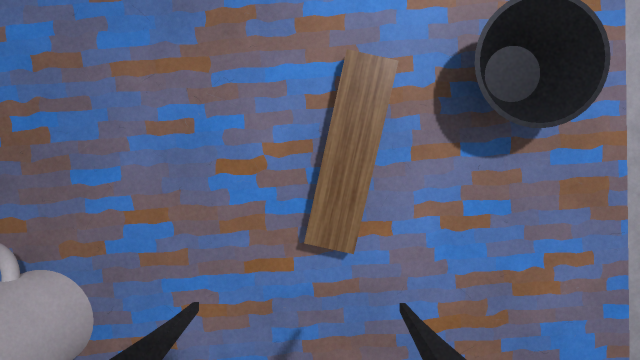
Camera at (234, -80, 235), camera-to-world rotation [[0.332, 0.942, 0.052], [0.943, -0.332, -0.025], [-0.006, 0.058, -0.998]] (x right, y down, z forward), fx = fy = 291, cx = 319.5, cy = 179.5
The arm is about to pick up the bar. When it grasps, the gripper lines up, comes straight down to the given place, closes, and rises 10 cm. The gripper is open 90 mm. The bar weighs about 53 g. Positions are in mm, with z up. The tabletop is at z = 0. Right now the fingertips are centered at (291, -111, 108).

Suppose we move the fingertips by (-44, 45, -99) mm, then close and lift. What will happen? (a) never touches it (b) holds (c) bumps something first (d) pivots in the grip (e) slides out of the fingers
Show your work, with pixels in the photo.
Open fingertips: (286, 173) and (402, 173)
Their height above the table: 9 mm
Way in: clear.
The fingers overlap it by 6 mm from their tips.
Width at the pads: 40 mm
Once gripped, the pads press on it about 10° from head-on.
Weight: about 53 g
Center of mass: (349, 154), 16 mm horizontally from the middle of where it's gripped
The pads can hold that.
Answer: b
